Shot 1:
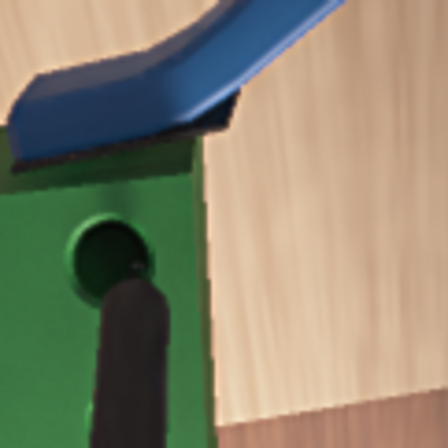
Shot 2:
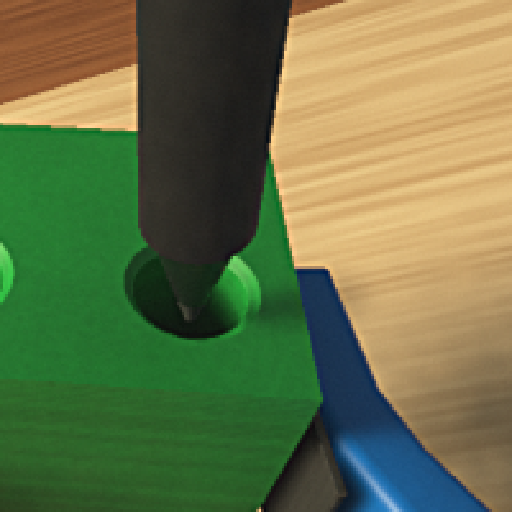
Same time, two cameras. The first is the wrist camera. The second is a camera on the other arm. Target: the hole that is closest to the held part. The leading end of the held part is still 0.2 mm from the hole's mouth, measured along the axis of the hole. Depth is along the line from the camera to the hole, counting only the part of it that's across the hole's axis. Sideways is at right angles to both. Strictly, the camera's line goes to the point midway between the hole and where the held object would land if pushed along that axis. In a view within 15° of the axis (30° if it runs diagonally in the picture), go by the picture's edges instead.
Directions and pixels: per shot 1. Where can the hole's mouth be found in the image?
(110, 263)
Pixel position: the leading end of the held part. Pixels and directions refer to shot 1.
(138, 265)
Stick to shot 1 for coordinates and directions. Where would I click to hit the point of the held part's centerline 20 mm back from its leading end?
(133, 346)
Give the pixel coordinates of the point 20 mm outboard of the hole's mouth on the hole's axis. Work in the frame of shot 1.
(95, 321)
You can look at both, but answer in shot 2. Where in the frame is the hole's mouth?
(191, 287)
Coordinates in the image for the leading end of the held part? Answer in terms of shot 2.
(190, 317)
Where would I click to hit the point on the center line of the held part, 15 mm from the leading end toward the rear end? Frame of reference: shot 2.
(199, 195)
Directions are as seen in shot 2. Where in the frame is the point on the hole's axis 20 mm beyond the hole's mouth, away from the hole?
(246, 107)
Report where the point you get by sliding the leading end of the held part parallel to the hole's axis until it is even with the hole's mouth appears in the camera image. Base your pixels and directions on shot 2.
(190, 318)
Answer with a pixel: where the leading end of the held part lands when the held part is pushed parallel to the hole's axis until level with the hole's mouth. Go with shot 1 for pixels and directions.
(138, 264)
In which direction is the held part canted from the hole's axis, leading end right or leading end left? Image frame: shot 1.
Left
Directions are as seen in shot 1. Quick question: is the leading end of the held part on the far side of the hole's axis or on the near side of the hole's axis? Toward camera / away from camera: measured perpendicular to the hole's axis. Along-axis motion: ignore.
Near side
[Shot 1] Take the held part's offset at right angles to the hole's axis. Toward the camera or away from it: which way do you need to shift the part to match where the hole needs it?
Away
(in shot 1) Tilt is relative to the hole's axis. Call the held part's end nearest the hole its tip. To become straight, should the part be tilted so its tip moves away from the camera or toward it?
It should be tilted so its tip moves away from the camera.
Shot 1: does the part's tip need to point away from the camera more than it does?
yes
